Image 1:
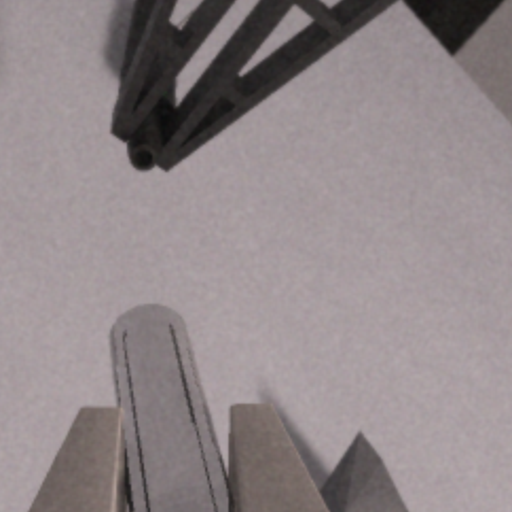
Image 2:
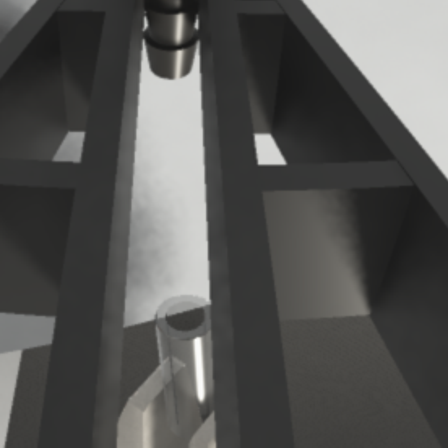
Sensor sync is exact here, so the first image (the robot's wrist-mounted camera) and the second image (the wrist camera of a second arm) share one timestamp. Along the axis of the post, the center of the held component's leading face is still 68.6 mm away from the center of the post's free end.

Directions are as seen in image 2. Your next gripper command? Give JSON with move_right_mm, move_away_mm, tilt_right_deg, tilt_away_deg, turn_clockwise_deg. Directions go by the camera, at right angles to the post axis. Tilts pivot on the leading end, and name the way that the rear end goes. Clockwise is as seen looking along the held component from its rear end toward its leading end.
{"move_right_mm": -3.5, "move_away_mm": -0.8, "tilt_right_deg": -4, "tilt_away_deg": 6, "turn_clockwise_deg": 0}
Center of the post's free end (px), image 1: [143, 158]
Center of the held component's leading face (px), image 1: [149, 338]
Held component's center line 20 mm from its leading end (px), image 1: [162, 408]
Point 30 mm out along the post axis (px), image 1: [140, 217]
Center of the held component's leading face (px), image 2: [185, 316]
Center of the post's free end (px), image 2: [170, 66]
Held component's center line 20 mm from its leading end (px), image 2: [189, 366]
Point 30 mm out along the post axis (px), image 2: [169, 202]
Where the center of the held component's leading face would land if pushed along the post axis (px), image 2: [194, 63]
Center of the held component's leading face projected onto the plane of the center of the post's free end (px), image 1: [154, 169]
